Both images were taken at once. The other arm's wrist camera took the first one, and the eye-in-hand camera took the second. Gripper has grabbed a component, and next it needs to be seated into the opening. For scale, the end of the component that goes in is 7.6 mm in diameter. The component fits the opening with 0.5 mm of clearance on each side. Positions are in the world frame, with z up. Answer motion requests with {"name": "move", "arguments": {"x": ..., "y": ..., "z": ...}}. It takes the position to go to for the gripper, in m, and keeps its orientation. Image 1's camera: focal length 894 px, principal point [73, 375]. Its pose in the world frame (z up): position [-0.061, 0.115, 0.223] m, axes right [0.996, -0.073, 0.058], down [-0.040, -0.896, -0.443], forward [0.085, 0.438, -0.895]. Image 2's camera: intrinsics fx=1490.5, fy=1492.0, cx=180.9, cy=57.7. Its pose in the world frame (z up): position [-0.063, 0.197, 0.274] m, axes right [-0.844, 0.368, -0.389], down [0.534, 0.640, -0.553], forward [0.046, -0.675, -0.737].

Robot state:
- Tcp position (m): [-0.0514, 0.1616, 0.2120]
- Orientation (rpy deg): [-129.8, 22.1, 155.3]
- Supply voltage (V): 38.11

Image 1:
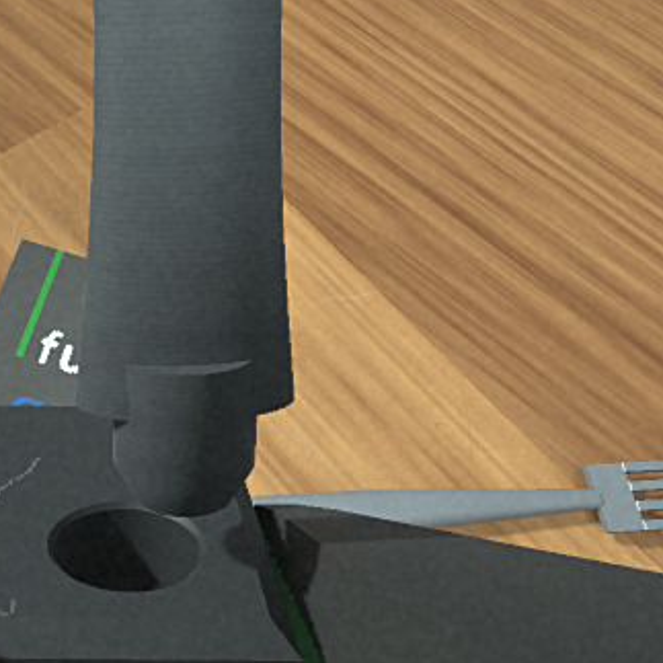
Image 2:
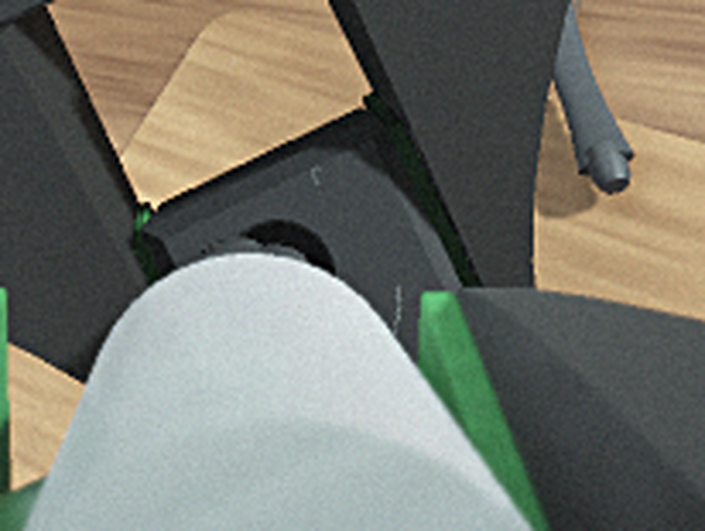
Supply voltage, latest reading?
38.11 V
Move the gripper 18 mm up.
{"name": "move", "arguments": {"x": -0.0514, "y": 0.1616, "z": 0.2300}}
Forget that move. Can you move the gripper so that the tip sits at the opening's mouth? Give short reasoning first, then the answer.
Now at [-0.0514, 0.1616, 0.2120]
Move by [-0.0028, -0.0015, -0.0047]
x: -0.0514 - 0.0028 = -0.0542
y: 0.1616 - 0.0015 = 0.1601
z: 0.2120 - 0.0047 = 0.2073
Answer: {"name": "move", "arguments": {"x": -0.0542, "y": 0.1601, "z": 0.2073}}
